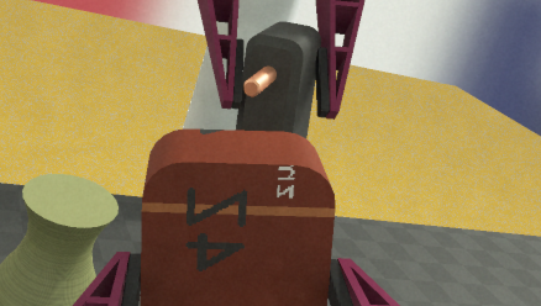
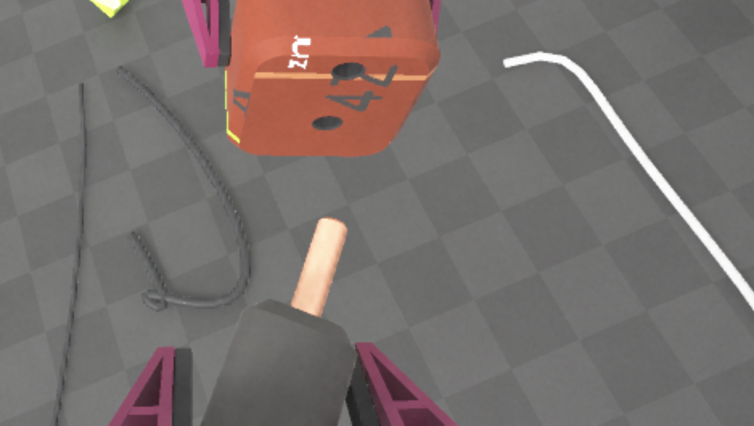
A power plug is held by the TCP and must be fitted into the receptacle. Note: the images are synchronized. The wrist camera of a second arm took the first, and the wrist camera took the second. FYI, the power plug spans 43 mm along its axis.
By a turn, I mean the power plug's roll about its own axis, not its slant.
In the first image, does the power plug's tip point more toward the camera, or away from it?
toward
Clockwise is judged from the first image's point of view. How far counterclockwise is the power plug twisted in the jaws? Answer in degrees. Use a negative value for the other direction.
0
